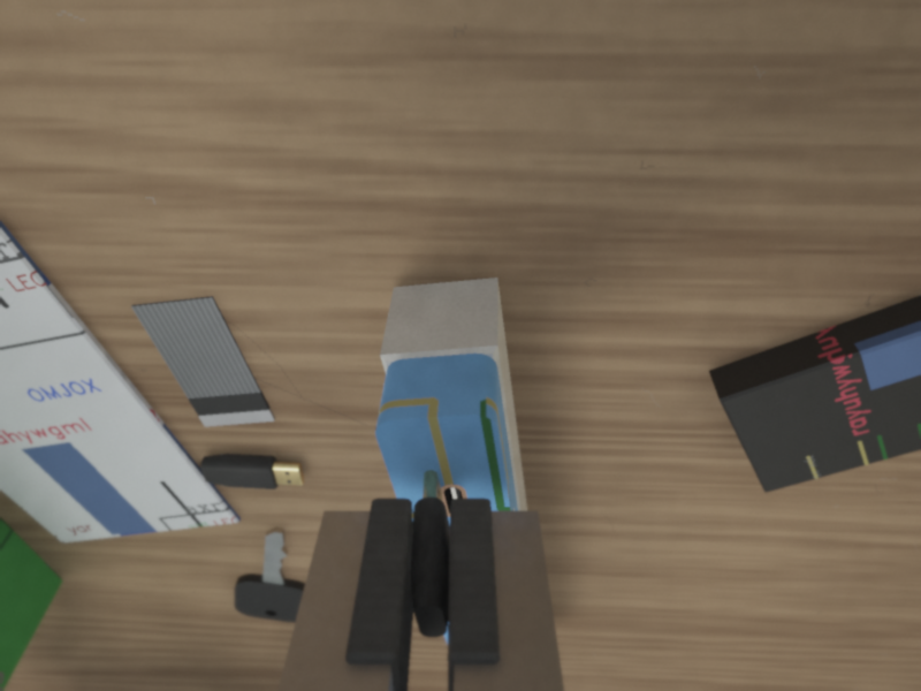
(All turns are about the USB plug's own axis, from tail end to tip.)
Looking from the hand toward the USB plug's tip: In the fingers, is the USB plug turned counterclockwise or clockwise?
counterclockwise
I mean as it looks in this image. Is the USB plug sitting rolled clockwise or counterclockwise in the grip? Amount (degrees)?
counterclockwise, 7°
